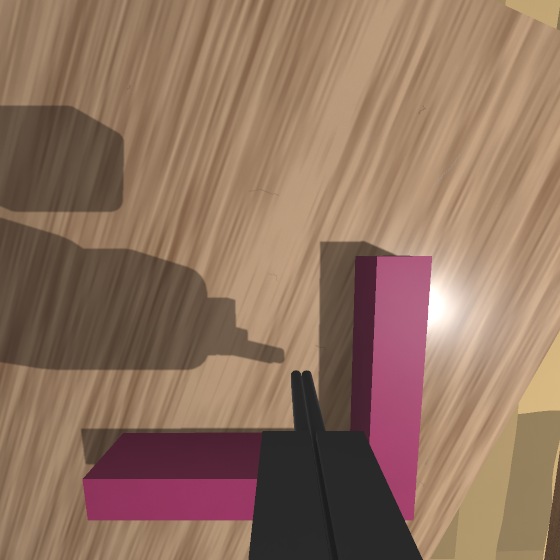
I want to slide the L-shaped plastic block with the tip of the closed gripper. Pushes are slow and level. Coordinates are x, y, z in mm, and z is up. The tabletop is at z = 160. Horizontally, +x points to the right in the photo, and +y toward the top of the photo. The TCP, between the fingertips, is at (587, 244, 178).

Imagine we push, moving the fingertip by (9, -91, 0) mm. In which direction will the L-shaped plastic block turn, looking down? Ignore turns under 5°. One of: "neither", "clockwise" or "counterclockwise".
neither

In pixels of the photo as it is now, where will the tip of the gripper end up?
(314, 526)

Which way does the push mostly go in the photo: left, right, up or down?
down
